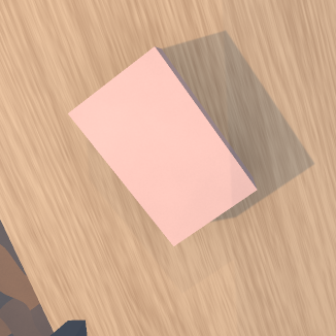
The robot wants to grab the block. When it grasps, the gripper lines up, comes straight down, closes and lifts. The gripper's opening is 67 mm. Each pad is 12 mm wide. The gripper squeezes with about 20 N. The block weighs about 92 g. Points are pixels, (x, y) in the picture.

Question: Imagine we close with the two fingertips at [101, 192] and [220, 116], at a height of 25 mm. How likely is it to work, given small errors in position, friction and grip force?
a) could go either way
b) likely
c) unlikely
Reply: a
